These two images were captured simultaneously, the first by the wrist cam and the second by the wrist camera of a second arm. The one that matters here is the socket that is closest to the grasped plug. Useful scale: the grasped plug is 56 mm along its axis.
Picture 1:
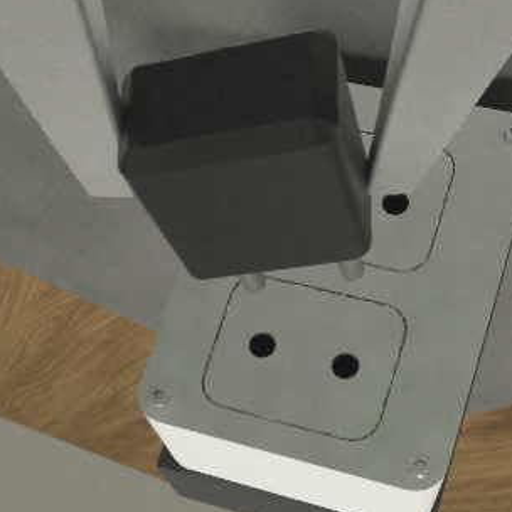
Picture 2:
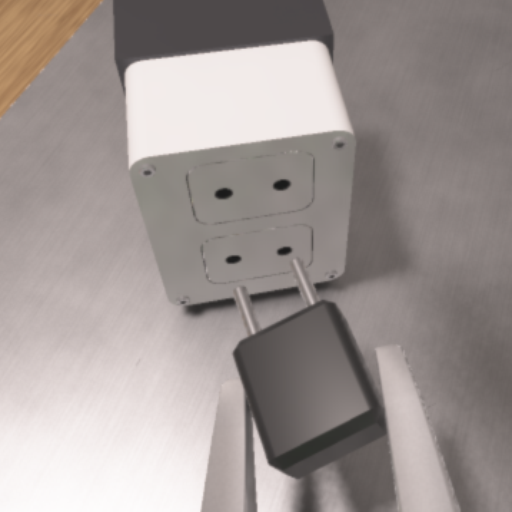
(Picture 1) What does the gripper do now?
Tilt the grasped plug's tail end 9° right and 3° to the near side, pivoting on its tip. Turn it 17° clockwise, as seen from its tail end. Shift the grasped plug 1.8 mm left and 4.0 mm to the near side. Then push it straight in.
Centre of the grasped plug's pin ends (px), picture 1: [303, 278]
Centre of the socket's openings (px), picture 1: [303, 355]
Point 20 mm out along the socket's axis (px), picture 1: [298, 318]
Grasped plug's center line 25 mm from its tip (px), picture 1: [272, 209]
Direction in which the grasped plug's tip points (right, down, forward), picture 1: [0.31, 0.27, 0.91]
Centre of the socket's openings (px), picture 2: [253, 189]
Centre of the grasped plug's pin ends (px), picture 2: [267, 275]
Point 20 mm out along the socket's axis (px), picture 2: [262, 240]
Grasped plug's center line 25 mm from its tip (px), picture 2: [295, 347]
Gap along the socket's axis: 29.6 mm
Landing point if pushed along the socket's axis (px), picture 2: [253, 197]
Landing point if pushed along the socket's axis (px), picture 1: [309, 337]
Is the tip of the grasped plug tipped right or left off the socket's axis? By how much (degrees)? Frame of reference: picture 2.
Left, 10°
